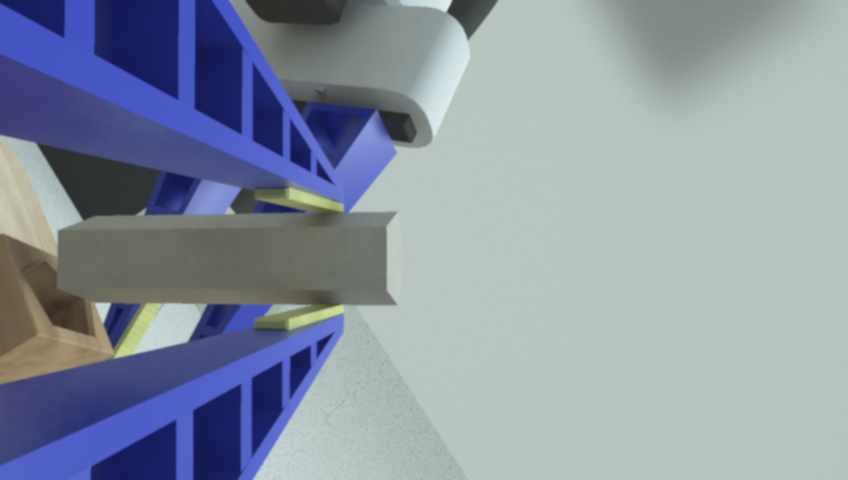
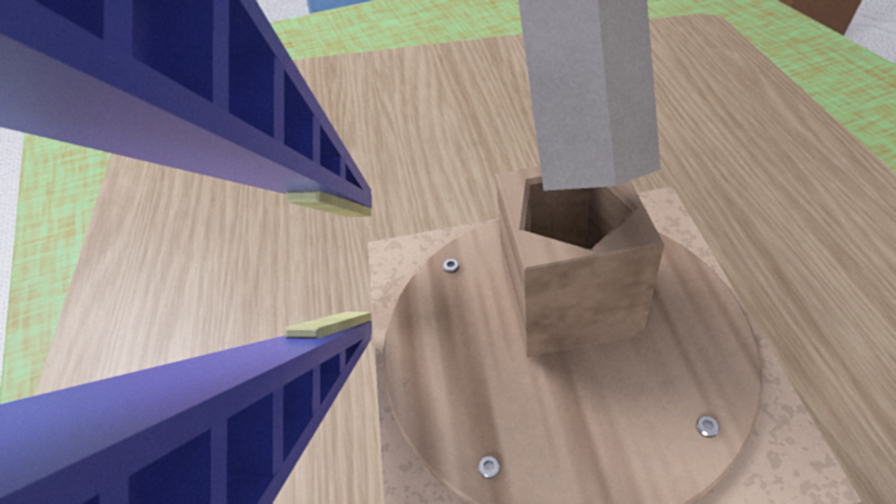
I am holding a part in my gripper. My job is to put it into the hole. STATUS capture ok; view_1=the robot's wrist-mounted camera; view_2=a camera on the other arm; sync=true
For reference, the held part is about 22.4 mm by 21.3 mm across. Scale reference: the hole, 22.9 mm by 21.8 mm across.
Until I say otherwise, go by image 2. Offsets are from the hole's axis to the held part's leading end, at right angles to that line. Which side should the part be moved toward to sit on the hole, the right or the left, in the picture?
left
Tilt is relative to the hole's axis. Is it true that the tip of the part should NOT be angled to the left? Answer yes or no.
no
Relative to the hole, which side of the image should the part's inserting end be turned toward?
Left
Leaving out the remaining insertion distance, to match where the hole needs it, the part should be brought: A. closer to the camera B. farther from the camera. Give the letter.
B
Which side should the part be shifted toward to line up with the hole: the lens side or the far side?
the far side
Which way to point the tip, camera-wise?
Away from the camera.
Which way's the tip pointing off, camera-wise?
Toward the camera.
